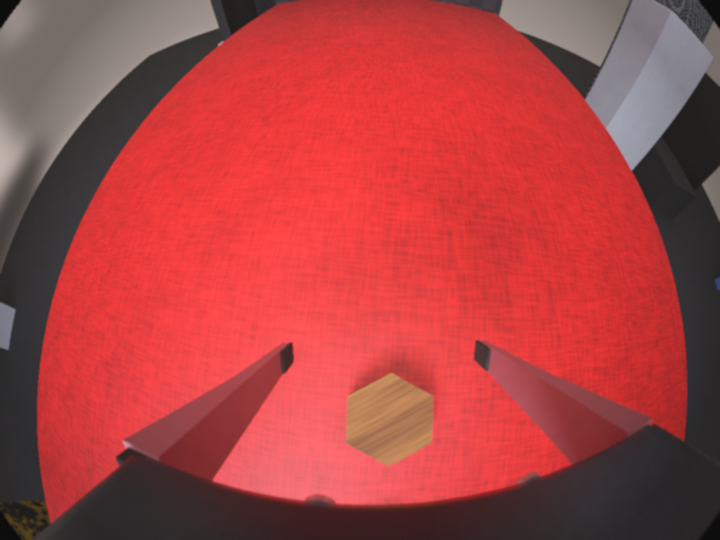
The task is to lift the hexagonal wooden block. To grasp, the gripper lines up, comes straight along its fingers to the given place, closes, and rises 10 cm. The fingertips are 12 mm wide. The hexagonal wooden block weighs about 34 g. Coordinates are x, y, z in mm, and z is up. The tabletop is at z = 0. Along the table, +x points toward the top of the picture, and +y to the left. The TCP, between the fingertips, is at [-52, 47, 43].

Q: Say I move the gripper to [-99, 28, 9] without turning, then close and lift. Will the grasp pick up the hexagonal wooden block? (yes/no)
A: yes

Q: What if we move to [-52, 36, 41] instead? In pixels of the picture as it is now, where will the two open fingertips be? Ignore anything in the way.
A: [314, 353] and [490, 348]

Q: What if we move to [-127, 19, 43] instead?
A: [341, 481] and [517, 462]

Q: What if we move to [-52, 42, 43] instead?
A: [303, 352] and [482, 349]

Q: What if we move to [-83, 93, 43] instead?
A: [221, 395] and [398, 408]

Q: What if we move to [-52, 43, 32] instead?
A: [304, 354] and [474, 351]

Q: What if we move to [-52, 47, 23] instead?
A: [302, 355] and [462, 353]
